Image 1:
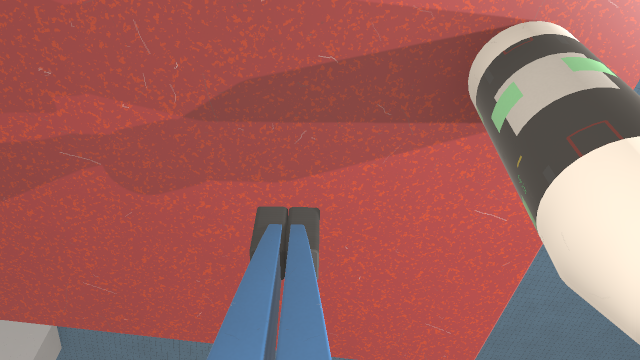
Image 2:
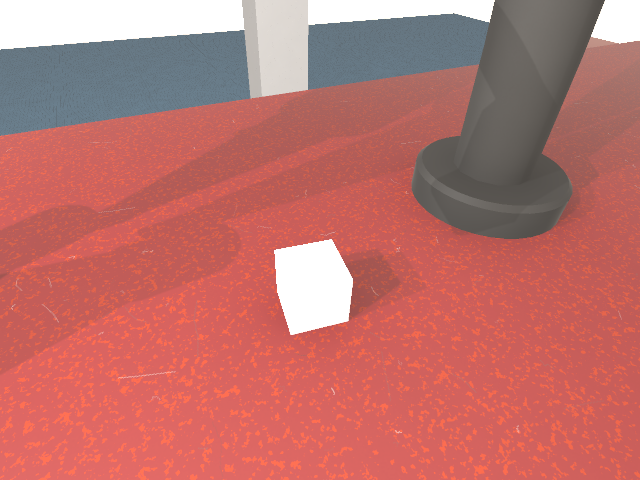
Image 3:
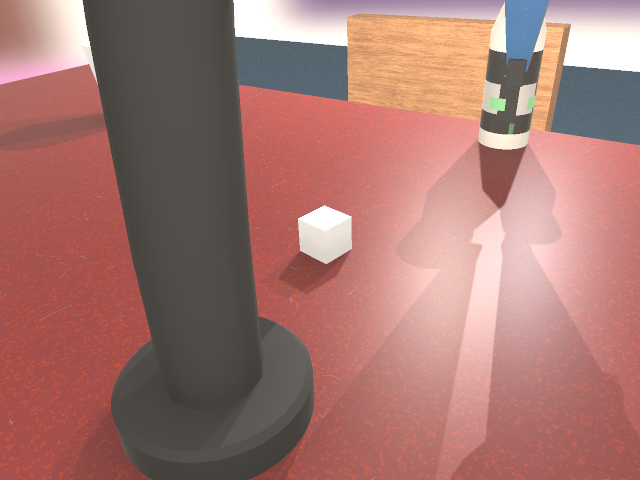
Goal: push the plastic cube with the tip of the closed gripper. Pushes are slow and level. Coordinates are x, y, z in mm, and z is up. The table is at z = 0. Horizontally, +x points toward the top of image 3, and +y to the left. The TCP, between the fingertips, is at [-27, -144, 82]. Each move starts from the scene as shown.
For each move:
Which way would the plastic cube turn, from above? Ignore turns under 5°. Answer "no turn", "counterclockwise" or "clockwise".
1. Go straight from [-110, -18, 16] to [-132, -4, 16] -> clockwise
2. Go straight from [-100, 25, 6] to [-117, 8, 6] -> clockwise
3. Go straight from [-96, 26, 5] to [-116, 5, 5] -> clockwise
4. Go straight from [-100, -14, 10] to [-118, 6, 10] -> counterclockwise
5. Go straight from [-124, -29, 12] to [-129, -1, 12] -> clockwise
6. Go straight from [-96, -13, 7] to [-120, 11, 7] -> counterclockwise
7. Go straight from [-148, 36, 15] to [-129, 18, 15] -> clockwise
